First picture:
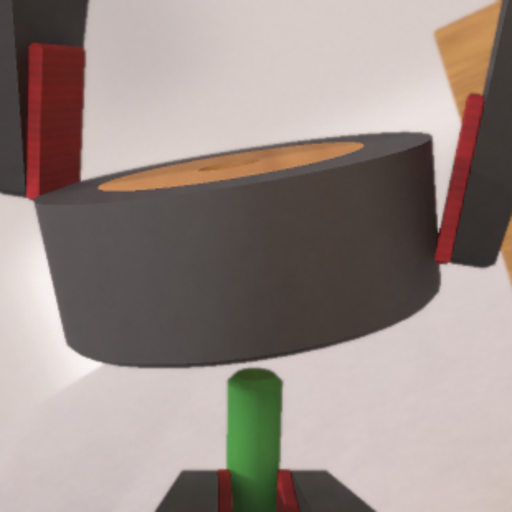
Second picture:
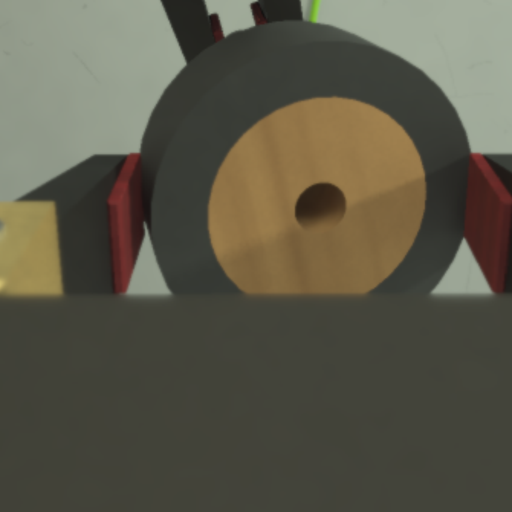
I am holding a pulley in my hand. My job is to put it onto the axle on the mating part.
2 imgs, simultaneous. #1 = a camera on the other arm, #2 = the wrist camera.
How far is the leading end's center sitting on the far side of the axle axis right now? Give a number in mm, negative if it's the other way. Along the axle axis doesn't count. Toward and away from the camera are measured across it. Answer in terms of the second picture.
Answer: 1
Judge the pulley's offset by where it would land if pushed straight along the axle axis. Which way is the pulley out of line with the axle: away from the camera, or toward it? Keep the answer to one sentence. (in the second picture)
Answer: It is out of line away from the camera.
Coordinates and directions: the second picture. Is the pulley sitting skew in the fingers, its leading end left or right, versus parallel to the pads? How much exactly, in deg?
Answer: Left, 14.7 deg
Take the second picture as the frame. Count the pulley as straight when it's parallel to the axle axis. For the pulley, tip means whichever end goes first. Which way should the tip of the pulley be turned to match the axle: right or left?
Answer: Right
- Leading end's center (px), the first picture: (249, 308)
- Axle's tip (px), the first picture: (255, 373)
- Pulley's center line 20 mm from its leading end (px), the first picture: (229, 165)
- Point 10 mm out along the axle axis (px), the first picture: (256, 307)
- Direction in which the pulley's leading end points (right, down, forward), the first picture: [0.15, 0.91, 0.38]
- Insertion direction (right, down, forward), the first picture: [0.00, 0.92, 0.40]
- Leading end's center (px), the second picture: (286, 167)
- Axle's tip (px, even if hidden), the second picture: (274, 146)
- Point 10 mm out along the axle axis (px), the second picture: (280, 164)
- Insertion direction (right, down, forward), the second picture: [-0.11, -0.30, 0.95]
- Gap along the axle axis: 10 mm
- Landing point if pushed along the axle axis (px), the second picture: (279, 149)
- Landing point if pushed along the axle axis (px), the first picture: (248, 371)
